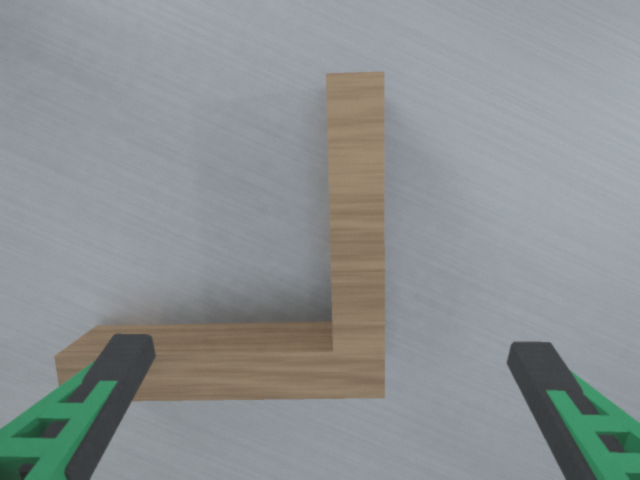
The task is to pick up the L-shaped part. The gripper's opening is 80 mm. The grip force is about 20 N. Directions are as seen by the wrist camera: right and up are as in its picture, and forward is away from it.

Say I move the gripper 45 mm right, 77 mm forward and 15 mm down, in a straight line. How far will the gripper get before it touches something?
About 53 mm
